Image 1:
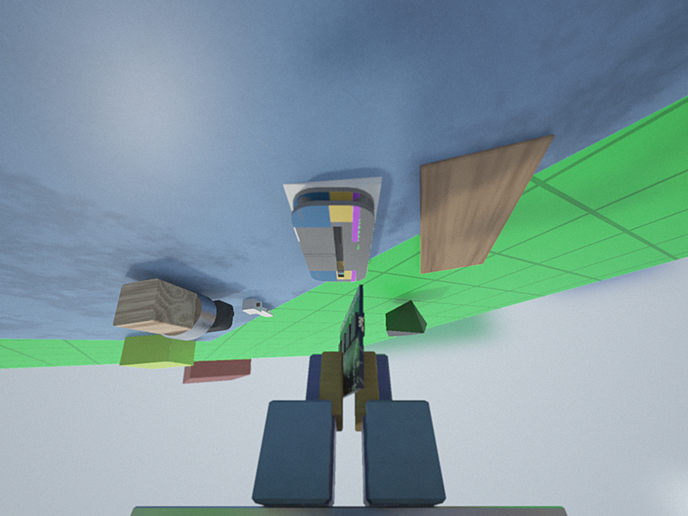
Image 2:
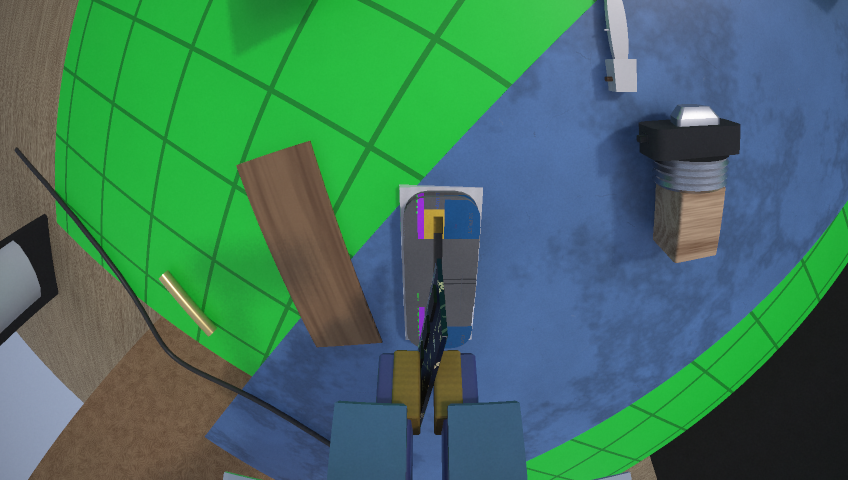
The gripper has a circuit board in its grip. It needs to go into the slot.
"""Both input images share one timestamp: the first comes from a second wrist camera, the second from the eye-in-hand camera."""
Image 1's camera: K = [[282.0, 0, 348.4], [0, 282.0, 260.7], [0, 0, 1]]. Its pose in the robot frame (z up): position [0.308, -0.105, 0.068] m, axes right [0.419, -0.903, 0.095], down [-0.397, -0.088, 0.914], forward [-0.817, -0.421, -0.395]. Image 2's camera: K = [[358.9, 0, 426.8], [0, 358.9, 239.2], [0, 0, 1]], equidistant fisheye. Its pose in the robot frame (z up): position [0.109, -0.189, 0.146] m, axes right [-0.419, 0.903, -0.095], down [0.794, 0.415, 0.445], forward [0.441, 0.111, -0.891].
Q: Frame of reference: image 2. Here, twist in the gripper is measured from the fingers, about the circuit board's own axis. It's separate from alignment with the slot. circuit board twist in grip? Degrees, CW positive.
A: +8.7°
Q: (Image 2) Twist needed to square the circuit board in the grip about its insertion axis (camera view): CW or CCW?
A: CCW
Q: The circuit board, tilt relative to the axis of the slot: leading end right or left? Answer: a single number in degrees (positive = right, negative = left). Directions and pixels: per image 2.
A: -1.0
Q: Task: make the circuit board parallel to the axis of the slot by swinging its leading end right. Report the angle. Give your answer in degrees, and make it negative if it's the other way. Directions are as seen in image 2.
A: 1.0
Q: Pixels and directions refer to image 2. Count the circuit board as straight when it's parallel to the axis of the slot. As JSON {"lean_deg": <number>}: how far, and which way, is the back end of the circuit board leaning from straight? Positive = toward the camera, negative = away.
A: {"lean_deg": -6.3}
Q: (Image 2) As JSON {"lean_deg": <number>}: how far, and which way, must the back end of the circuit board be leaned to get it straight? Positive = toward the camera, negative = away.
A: {"lean_deg": 6.3}
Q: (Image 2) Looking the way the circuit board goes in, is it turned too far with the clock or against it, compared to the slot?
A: With it
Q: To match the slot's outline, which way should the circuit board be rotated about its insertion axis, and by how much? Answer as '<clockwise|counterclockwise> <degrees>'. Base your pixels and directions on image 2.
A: counterclockwise 8.6
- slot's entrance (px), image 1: [339, 256]
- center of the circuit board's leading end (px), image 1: [349, 309]
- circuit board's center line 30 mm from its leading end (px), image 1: [348, 380]
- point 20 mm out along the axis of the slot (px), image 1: [339, 295]
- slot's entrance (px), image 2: [437, 277]
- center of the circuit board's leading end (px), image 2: [426, 317]
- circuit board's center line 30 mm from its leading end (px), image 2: [428, 380]
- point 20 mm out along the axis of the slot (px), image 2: [438, 303]
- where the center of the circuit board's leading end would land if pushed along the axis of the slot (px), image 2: [426, 279]
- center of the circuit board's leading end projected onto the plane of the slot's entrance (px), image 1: [349, 255]
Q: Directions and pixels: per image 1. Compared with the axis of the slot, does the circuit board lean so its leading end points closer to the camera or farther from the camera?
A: farther
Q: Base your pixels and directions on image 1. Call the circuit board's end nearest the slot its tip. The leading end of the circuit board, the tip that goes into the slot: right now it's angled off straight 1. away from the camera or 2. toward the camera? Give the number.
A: 1
